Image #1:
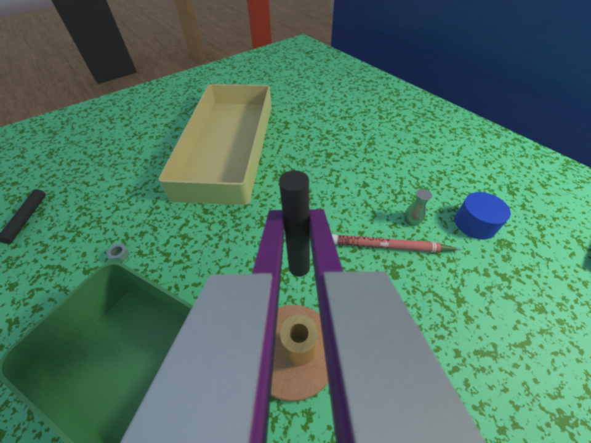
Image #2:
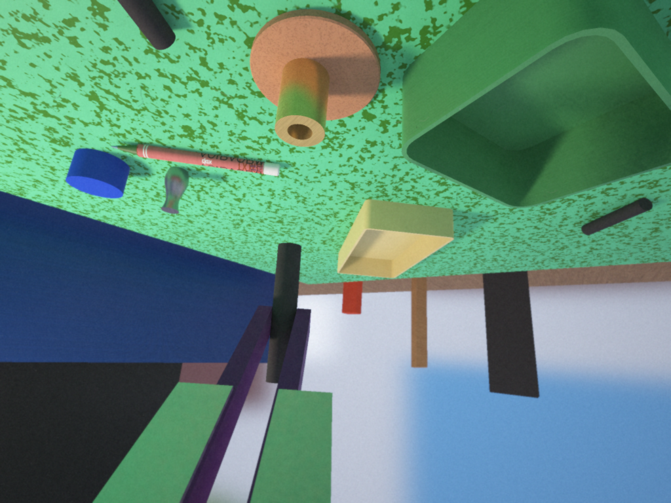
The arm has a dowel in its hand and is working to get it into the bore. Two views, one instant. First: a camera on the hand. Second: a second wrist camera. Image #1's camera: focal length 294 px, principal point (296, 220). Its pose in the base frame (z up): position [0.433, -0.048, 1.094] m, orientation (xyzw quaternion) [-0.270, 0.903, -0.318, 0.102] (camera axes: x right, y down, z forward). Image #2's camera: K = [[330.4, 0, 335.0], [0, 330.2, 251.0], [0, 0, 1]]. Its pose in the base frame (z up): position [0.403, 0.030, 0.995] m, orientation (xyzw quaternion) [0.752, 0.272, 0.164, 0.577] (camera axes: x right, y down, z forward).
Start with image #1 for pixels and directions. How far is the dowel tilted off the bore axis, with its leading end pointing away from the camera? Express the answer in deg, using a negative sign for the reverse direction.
-1.4
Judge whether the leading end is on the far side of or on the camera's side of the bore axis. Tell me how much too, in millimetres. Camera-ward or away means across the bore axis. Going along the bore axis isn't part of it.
far side, 18.9 mm
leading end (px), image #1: (299, 267)
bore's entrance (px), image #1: (299, 333)
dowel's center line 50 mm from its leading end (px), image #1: (295, 208)
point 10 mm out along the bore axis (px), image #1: (298, 328)
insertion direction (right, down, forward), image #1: [0.01, 0.63, 0.78]
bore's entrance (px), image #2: (299, 132)
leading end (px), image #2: (289, 245)
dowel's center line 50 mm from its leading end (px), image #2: (281, 344)
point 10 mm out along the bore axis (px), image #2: (298, 148)
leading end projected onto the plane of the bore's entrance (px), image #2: (300, 152)
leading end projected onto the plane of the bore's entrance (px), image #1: (299, 306)
